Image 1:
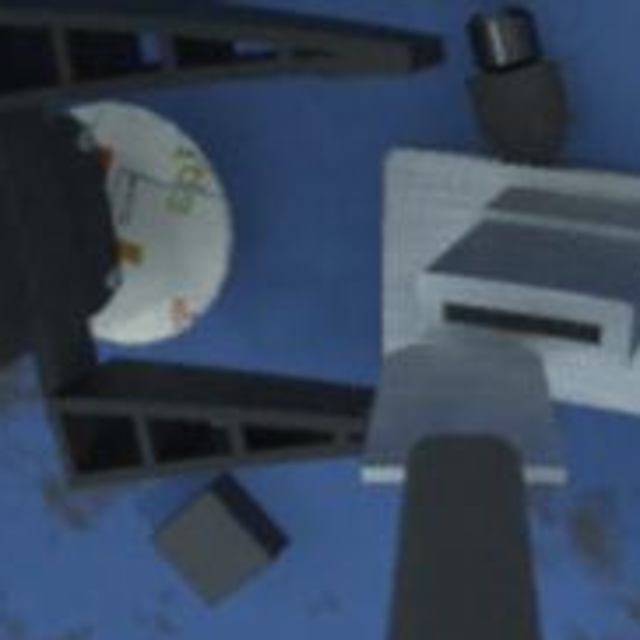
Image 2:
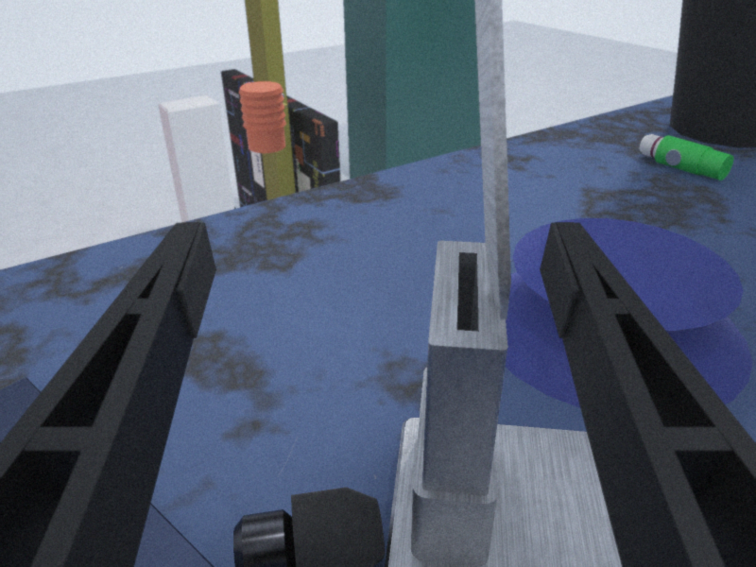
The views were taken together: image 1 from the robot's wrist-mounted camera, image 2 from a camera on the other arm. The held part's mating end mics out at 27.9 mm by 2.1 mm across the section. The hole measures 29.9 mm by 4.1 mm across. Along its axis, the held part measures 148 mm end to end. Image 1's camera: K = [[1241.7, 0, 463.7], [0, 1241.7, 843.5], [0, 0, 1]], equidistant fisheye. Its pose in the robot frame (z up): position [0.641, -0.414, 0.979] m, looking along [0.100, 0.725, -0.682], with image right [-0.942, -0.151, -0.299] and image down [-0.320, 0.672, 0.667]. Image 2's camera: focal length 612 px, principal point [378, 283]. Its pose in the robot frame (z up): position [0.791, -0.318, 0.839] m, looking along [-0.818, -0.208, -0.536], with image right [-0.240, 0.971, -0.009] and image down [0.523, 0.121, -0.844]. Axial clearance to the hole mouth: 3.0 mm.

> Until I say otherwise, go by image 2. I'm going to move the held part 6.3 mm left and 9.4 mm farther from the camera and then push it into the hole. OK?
No. Tilt the held part's tail end 8° right and 17° closer to the camera, pivoting on its tip. Twist it 3° clockwise, as seen from its tail end. Then make that move, and push it straight in.
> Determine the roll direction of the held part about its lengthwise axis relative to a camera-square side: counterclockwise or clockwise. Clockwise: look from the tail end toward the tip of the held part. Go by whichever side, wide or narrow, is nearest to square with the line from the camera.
counterclockwise
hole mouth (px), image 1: [521, 322]
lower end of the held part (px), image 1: [463, 347]
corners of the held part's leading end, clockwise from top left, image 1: [411, 344], [515, 345], [515, 351], [411, 350]
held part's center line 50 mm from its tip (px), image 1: [463, 437]
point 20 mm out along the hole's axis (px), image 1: [490, 360]
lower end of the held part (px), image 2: [498, 304]
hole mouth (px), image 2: [468, 287]
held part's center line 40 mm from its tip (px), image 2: [490, 85]
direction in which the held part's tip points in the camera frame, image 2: [0.09, 0.96, 0.25]
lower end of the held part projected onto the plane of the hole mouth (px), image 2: [496, 317]
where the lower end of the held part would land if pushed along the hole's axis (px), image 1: [468, 342]
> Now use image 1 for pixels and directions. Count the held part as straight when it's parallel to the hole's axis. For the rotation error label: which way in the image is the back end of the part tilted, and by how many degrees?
Right, 17°
